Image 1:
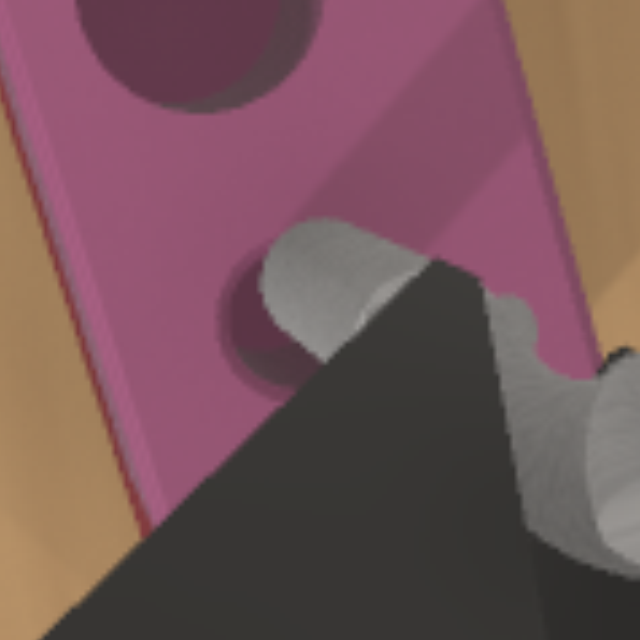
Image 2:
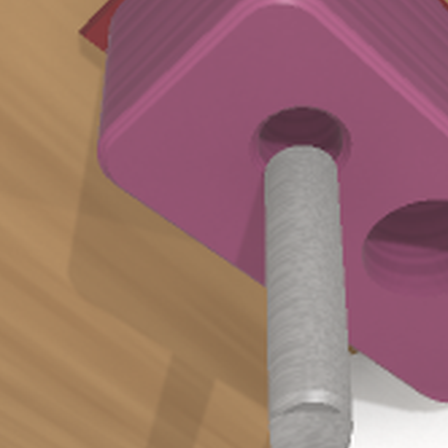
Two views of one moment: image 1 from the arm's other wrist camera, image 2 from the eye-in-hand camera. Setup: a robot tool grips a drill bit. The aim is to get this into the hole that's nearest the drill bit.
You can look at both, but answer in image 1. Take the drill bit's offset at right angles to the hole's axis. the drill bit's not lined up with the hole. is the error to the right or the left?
to the right

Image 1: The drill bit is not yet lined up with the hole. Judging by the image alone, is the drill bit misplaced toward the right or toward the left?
Toward the right

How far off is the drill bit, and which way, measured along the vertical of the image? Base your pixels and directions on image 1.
3 mm toward the top

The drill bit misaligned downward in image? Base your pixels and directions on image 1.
No

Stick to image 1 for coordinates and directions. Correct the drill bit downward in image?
Yes
